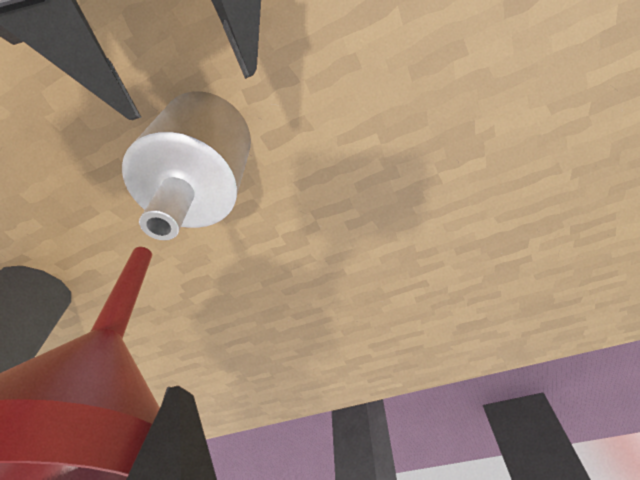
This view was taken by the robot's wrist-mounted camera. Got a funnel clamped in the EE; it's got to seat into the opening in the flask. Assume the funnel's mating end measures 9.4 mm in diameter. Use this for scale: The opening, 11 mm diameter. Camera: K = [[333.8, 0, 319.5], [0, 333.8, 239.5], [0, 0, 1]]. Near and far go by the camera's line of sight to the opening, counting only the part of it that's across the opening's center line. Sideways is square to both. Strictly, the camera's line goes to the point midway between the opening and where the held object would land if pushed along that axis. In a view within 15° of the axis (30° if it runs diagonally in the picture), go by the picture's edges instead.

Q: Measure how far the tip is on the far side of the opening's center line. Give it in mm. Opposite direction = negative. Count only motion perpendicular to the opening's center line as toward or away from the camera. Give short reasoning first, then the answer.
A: Tip at (142, 253), opening at (158, 226)
Gap along the axis ≈ 21.1 mm
Pushed straight in, it lands at (159, 222)
Its miss has a component of 4.2 px nearer to the camera
Scale that way ≈ 1.59 px/mm
Offset = 4.2 / 1.59 = 2.6 mm
Answer: -2.6
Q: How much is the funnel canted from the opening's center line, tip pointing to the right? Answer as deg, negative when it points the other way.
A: -3
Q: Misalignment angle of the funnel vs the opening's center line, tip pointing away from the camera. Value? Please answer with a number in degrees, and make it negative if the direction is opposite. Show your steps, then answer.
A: If it were straight, the funnel would be seen about 49° from end-on
It's seen about 43° from end-on
Its back end leans 49 - 43 = 6° nearer to the camera, so its tip points further from the camera
Answer: 6
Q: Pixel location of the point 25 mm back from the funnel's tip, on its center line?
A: (122, 298)
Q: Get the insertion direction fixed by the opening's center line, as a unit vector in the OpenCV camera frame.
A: [-0.03, -0.65, 0.76]
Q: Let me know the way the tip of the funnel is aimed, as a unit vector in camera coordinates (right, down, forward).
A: [-0.14, -0.60, 0.79]
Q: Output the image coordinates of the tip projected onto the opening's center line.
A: (142, 258)
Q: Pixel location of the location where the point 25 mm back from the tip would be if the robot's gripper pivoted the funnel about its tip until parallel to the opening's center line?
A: (116, 301)
